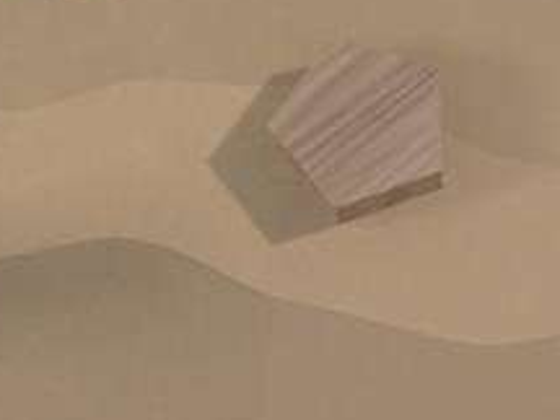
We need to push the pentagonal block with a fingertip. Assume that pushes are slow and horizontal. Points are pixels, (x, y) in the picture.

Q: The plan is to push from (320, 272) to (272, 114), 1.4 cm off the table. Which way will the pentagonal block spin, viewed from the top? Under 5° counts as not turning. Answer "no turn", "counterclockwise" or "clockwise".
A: clockwise
